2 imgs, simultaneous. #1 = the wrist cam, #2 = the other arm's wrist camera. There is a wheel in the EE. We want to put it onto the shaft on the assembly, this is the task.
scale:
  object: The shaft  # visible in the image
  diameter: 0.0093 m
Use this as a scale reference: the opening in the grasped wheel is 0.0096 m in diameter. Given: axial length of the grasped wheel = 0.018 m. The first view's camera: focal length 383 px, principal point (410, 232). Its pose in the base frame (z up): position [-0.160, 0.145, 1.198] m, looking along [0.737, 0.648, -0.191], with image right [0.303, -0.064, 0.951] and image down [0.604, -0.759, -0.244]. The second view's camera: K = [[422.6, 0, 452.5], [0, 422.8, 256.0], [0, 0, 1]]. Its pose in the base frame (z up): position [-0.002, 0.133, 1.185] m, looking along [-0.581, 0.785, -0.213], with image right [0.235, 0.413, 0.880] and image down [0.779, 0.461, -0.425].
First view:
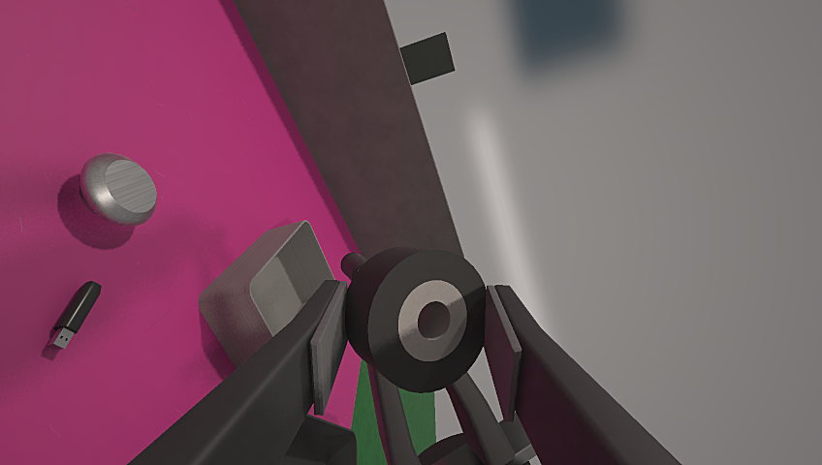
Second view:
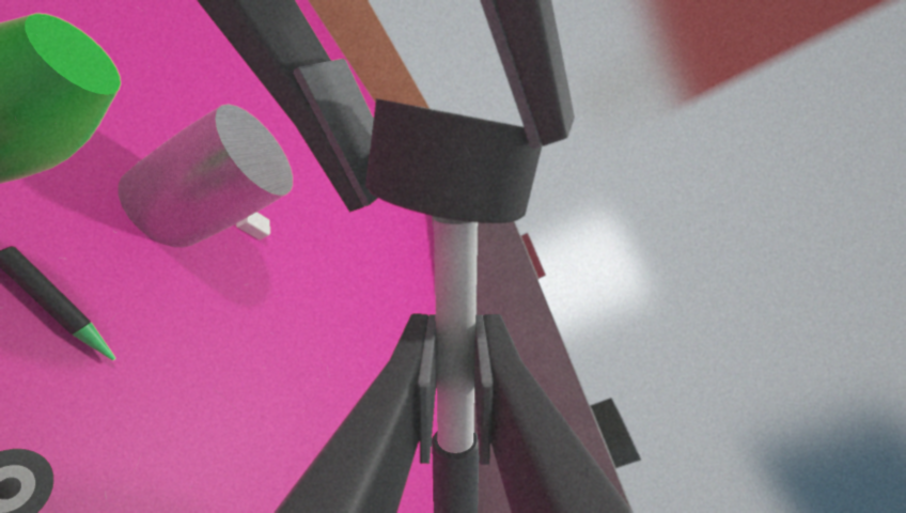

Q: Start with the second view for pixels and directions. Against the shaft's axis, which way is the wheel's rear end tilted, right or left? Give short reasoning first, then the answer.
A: Leading end at (446, 200)
10 mm back along its center line: (454, 154)
If it were straight, that would be at (445, 153)
The difference has a component of 8.5 px right
At about 4.7 px/mm, that's 8.5 / 4.7 = 1.8 mm
Its rear end leans asin(1.8 / 10) = 10° that way, so its leading end points left
Answer: Right
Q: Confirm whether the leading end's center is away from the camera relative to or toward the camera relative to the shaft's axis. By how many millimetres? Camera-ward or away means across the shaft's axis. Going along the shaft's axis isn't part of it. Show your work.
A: The second view: leading end at (446, 200), shaft at (455, 218)
The first view: leading end at (400, 307), shaft at (408, 313)
Let g be the gap along the axis, d the offset away from the second view's camera, and s the offset to the right in the second view
s ≈ -2.0 mm
In the second view it looks 4.1 mm out along the axis: 0.97 g + 0.24 d = 4.1
In the first view it looks -2.8 mm out along the axis: 0.42 g - 0.82 d + 0.38 s = -2.8
Solving: g = 3.2 mm, d = 4.1 mm
Answer: 4.1 mm away
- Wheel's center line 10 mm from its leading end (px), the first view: (417, 314)
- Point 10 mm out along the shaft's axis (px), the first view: (419, 323)
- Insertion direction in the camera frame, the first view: [-0.33, -0.08, 0.94]
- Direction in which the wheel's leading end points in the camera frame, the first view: [-0.48, -0.01, 0.88]
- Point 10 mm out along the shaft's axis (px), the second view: (455, 171)
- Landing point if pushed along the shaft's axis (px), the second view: (446, 214)
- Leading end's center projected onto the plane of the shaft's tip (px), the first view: (397, 304)
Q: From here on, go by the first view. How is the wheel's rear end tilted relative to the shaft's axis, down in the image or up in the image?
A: Up
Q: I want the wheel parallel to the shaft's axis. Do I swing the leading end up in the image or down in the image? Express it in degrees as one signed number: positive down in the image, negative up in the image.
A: -4
